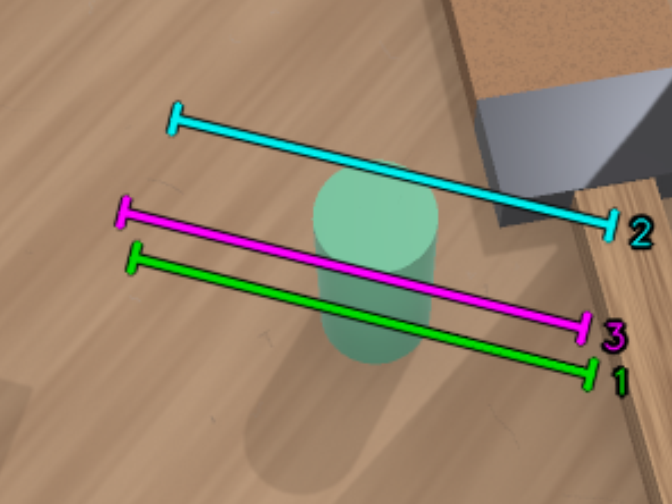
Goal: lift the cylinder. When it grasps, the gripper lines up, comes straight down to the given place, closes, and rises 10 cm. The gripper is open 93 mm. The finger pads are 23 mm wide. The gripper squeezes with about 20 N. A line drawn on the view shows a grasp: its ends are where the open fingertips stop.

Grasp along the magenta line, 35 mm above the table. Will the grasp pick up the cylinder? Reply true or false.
true
